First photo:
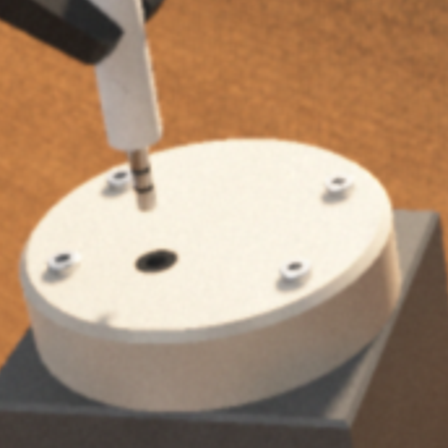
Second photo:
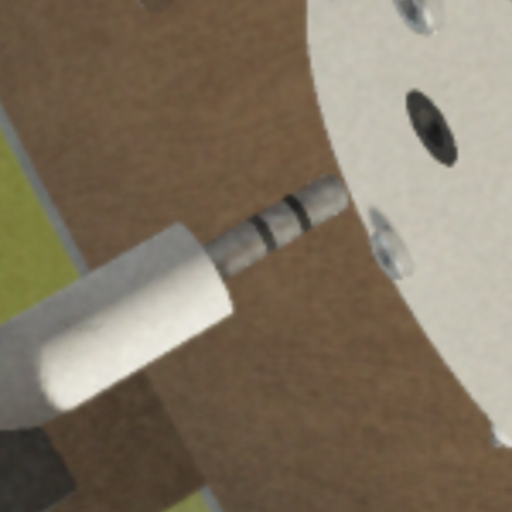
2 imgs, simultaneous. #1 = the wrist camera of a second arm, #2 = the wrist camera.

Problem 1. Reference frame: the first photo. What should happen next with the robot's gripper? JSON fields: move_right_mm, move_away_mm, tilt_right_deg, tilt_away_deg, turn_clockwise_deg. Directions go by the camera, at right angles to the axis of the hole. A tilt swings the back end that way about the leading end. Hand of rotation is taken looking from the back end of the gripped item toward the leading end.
{"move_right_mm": -0.4, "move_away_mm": -0.5, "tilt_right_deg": -2, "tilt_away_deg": 1, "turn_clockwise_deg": 0}
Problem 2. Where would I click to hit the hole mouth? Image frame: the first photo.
(156, 261)
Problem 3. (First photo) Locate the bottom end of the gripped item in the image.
(147, 209)
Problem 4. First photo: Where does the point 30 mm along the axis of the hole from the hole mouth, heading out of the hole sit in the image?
(123, 107)
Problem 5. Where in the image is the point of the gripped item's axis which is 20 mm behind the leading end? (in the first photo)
(129, 105)
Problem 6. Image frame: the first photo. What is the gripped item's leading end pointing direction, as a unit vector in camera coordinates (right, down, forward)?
[0.04, 0.85, 0.53]
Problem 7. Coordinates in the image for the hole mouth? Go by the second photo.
(431, 128)
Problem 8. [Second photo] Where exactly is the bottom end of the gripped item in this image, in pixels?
(340, 187)
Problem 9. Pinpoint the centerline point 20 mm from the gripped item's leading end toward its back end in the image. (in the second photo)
(142, 304)
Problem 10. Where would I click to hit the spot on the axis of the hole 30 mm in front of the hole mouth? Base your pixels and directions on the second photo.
(140, 294)
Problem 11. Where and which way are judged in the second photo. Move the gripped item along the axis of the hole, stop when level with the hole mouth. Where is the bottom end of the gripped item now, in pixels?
(435, 133)
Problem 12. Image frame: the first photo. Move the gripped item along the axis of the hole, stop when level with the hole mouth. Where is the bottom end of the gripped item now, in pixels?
(158, 259)
